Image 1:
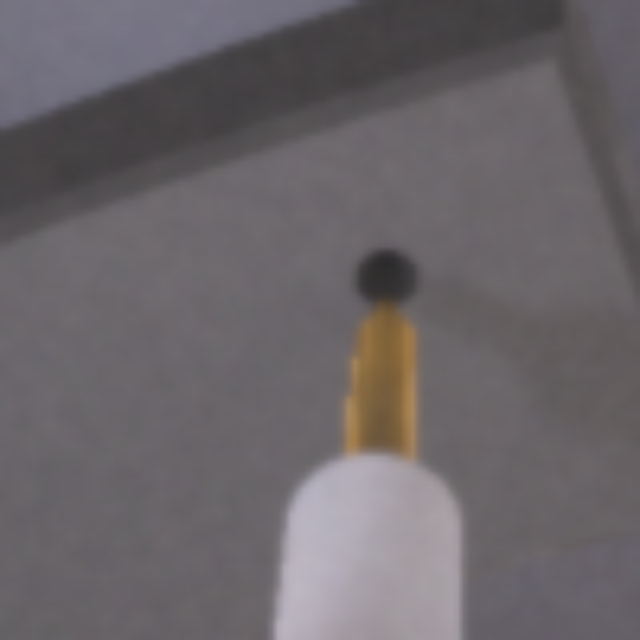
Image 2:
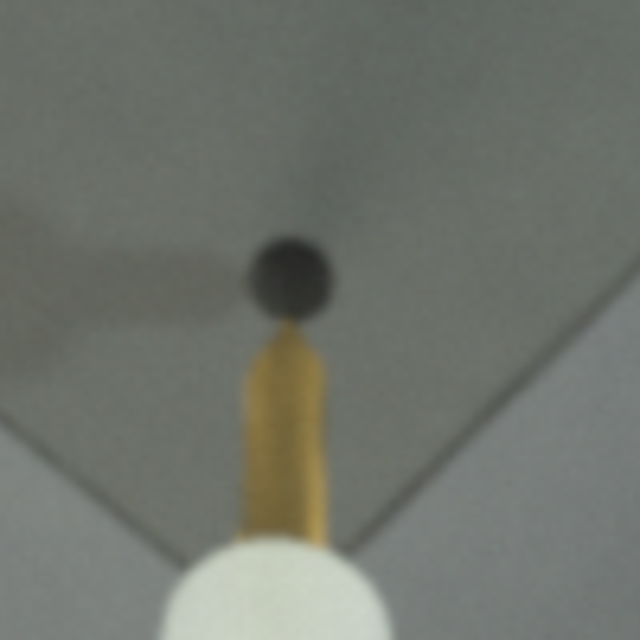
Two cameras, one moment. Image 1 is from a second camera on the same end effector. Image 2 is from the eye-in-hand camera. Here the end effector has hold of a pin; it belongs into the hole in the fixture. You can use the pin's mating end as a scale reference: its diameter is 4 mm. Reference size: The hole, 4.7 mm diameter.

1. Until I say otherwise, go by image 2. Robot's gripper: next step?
It's lined up and straight, so push it straight in.
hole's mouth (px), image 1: (387, 278)
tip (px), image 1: (387, 300)
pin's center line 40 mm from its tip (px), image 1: (368, 628)
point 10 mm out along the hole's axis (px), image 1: (382, 343)
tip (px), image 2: (289, 324)
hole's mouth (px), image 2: (291, 281)
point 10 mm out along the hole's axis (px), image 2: (287, 374)
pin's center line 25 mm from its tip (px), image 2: (279, 586)
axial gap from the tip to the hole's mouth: 4.1 mm
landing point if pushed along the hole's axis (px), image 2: (291, 287)
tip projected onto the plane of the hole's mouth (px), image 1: (389, 275)
